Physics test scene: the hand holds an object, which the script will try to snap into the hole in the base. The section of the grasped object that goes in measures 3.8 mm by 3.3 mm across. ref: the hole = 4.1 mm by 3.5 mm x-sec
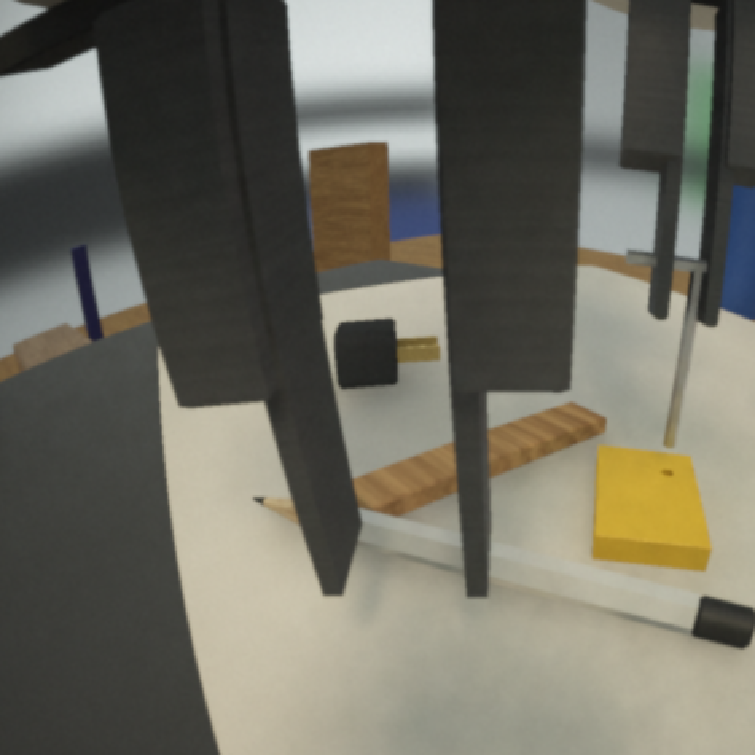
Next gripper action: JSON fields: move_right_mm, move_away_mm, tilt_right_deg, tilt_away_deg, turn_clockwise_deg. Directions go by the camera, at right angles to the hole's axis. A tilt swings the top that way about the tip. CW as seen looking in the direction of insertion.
{"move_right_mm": 1.0, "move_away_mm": -5.7, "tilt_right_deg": 0, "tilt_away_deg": 0, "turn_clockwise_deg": 0}
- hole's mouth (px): (667, 472)
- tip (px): (669, 446)
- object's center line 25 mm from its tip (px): (683, 366)
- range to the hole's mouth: 17.2 cm
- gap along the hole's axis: 5.7 mm
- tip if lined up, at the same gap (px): (670, 455)
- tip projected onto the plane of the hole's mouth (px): (665, 463)
